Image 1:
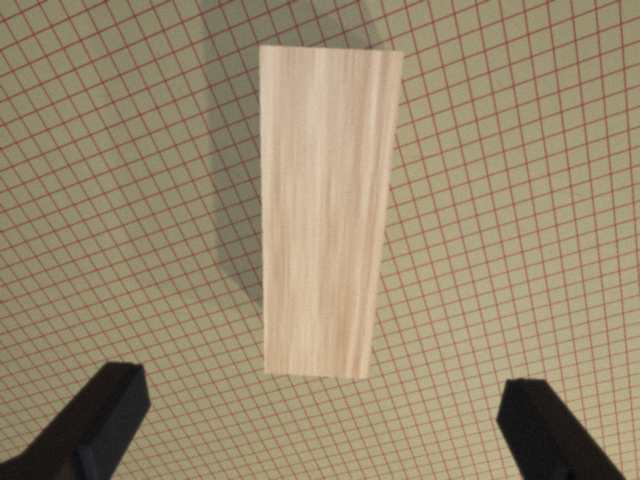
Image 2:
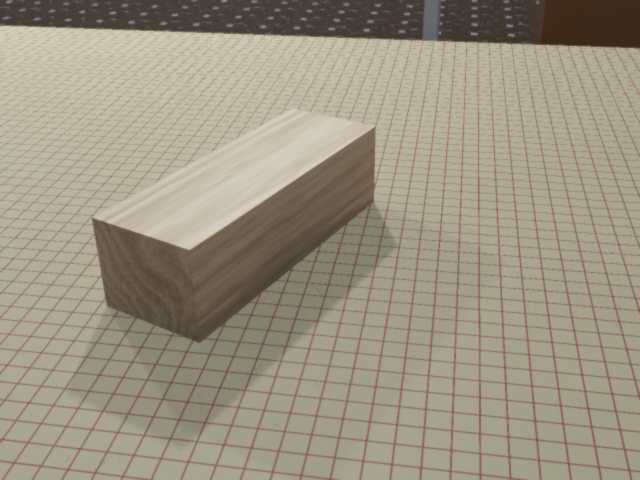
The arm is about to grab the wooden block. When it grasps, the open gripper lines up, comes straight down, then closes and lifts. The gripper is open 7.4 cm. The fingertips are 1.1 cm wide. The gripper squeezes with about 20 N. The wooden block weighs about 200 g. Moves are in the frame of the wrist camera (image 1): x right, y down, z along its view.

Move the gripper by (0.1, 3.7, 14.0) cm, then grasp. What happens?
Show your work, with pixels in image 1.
Open fingertips: (256, 360) and (387, 365)
Their height above the table: 2.0 cm
Way in: clear.
Between the pads: nothing. They close 0.5 cm to the side of it.
Answer: The fingers miss it, and close on air.
